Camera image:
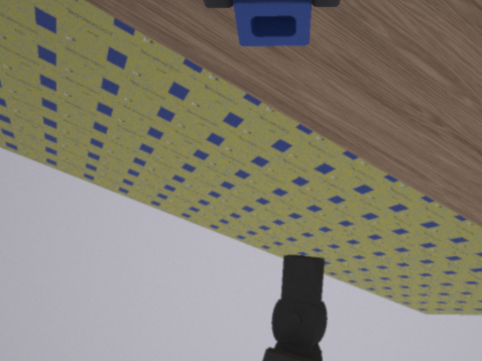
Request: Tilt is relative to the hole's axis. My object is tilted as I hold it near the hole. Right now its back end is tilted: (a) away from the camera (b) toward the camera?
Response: a

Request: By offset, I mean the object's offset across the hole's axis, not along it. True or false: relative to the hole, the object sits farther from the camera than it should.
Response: True

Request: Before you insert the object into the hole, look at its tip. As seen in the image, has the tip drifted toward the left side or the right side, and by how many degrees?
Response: The right side, 6.8 degrees

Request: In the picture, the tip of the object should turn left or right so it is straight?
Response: left

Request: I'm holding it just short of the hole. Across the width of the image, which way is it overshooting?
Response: To the right.
